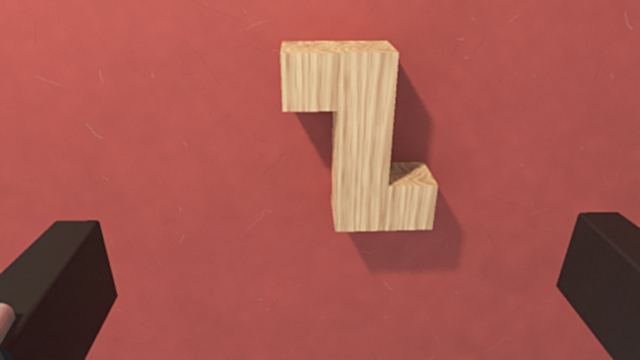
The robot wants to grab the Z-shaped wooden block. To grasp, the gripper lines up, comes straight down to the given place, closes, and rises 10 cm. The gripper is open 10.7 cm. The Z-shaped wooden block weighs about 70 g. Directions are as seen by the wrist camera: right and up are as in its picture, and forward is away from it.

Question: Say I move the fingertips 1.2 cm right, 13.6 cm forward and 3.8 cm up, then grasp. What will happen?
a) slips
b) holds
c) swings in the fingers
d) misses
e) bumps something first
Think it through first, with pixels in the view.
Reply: Open fingertips: [250, 142] and [451, 141]
Their height above the table: 1.2 cm
Way in: clear.
The fingers overlap it by 1.7 cm from their tips.
Width at the pads: 2.6 cm
Once gripped, the pads press on it head-on.
Weight: about 70 g
Center of mass: [360, 139], 0.3 cm horizontally from the middle of where it's gripped
The pads can hold that.
Answer: b
